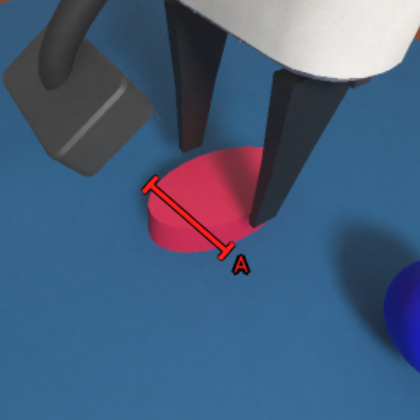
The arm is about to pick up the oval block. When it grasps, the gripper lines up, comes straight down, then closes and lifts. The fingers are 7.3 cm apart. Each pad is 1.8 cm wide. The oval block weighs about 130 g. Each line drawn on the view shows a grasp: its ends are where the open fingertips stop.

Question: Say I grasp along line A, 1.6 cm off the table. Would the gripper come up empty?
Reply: No.
